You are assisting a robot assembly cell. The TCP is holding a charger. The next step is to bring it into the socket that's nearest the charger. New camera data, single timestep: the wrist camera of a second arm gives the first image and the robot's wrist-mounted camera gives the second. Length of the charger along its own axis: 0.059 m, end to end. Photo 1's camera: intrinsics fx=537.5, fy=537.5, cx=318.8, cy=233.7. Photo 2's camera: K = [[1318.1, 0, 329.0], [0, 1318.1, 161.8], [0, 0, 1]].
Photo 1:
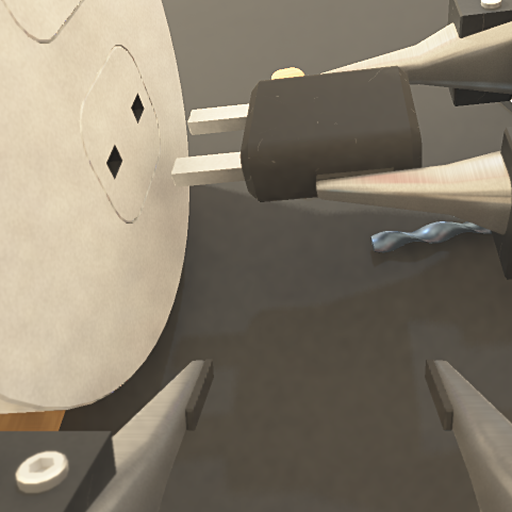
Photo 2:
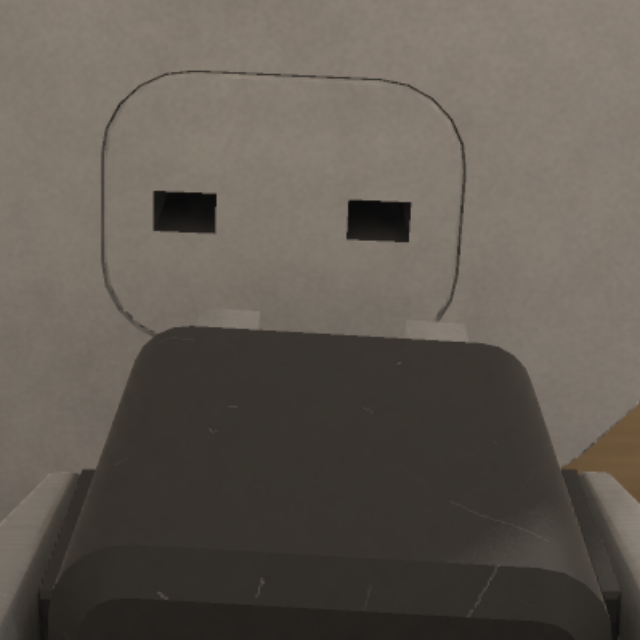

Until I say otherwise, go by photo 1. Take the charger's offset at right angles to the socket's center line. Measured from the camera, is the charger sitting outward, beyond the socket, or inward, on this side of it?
Outward

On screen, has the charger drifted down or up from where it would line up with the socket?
Down

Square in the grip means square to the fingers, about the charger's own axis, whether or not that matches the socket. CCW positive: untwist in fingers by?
+4°
